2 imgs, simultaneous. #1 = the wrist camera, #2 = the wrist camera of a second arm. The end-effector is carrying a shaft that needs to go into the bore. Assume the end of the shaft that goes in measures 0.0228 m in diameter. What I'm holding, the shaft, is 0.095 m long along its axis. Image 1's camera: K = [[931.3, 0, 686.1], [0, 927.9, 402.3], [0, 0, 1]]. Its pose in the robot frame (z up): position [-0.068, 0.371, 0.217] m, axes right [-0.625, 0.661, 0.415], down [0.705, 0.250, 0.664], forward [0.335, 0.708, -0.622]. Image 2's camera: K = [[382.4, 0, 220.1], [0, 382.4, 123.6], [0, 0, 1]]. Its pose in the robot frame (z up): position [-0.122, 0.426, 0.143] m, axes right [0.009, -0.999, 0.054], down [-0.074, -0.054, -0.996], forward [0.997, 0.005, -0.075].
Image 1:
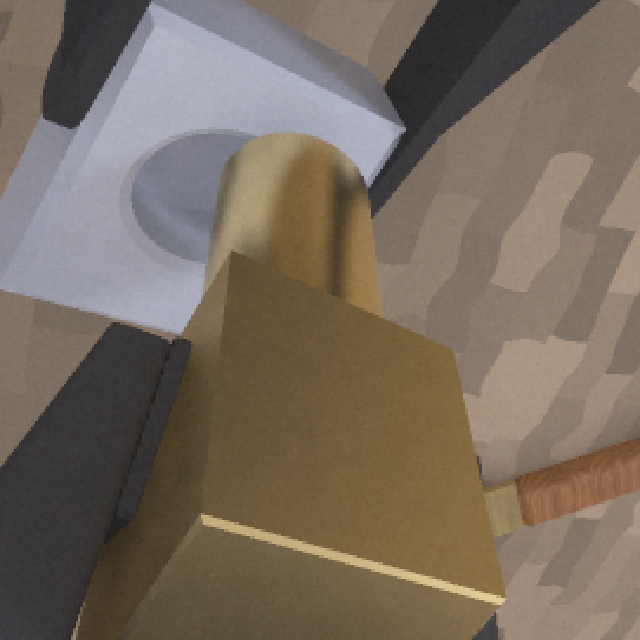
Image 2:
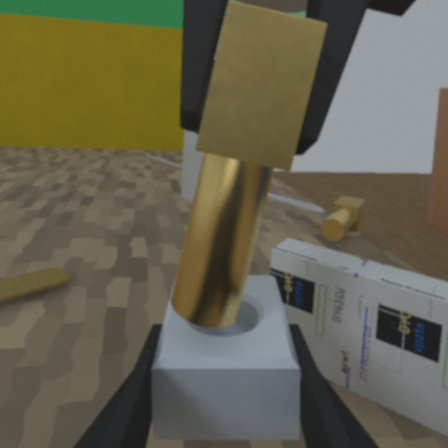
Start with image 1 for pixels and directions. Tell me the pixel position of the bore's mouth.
(220, 207)
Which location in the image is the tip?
(295, 199)
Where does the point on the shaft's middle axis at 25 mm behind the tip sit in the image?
(295, 274)
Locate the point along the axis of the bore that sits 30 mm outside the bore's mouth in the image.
(254, 317)
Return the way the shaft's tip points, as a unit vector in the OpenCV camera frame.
[-0.30, -0.60, 0.74]
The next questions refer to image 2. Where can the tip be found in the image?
(204, 305)
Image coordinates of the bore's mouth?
(223, 310)
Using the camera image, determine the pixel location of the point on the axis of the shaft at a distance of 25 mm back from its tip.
(221, 234)
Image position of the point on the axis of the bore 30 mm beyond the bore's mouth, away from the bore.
(223, 229)
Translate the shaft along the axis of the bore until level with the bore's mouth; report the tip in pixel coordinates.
(204, 328)
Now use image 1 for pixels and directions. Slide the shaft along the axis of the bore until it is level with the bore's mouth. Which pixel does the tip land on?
(285, 173)
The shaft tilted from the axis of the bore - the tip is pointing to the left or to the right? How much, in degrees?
10° right
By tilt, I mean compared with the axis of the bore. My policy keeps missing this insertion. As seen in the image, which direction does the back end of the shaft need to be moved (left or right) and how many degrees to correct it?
Right, 10 degrees
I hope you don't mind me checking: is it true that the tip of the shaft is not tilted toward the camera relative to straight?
Yes
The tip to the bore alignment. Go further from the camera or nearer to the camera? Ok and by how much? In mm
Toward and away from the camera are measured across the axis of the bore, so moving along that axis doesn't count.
3.7 mm further
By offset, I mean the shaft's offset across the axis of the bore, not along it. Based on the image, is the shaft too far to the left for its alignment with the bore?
No
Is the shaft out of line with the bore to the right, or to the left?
right
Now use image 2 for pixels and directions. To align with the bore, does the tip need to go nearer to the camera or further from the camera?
further
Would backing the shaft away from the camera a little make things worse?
No
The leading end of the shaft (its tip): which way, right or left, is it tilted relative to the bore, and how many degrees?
Left, 13°
